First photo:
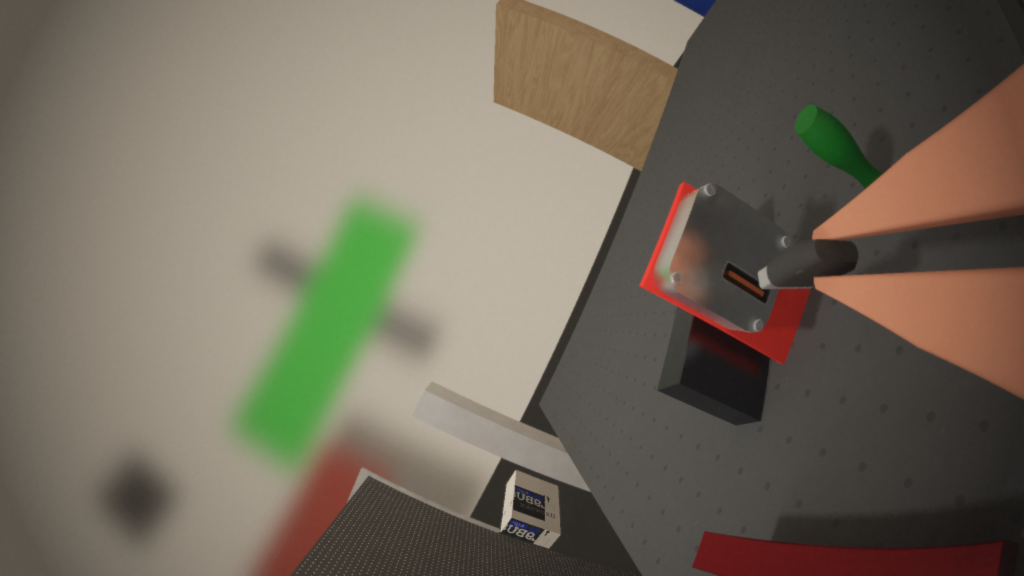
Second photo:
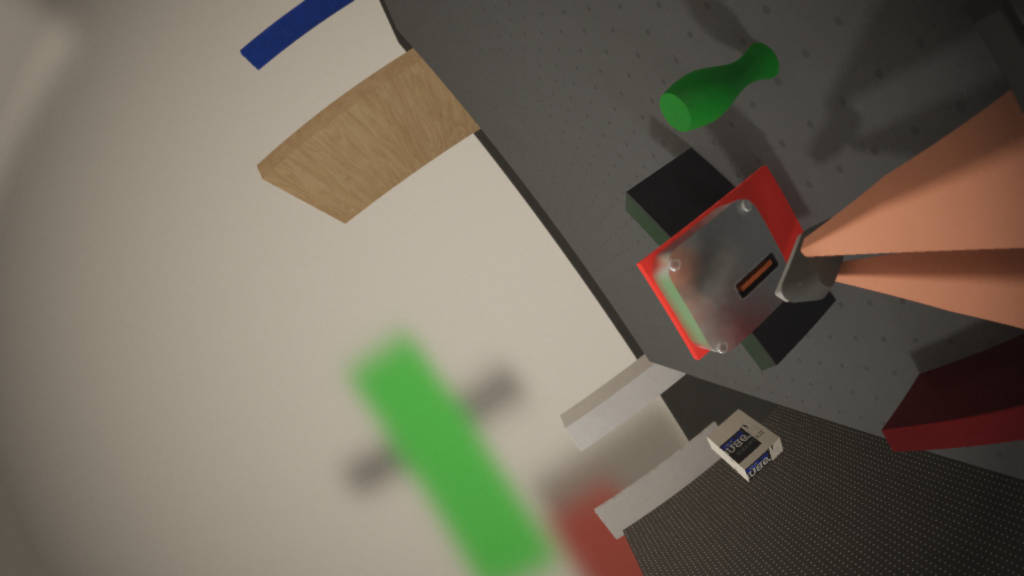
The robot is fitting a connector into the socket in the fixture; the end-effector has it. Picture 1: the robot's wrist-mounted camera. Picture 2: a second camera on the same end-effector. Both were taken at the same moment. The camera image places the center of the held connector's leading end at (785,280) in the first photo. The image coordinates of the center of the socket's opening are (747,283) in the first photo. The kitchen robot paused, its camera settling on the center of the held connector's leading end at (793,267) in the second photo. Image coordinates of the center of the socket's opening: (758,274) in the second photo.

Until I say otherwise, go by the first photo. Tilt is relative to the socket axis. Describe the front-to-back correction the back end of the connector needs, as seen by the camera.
Leaning away from the camera
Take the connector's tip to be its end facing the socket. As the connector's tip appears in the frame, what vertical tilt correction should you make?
Tip tilted up
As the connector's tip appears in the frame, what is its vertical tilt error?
Tip tilted down
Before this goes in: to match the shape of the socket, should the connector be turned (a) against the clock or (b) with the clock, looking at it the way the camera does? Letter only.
b
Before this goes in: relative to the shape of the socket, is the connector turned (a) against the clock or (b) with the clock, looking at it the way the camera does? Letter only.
a
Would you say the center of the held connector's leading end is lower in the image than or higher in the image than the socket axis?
higher
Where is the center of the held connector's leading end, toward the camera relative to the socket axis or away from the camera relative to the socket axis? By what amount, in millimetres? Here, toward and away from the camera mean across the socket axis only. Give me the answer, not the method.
away, 1.8 mm
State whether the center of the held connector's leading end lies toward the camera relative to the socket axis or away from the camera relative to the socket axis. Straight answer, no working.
away
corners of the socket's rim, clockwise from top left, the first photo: (727,261), (771,289), (765,304), (722,277)
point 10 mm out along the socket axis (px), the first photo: (759,283)
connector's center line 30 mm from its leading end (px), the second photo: (825,257)
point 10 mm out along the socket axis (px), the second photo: (769,274)
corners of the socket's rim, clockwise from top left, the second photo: (734,285), (772,251), (779,264), (742,299)
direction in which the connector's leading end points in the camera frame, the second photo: [0.27, 0.07, 0.96]
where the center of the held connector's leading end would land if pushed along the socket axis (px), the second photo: (757,270)
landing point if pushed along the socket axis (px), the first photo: (750,281)
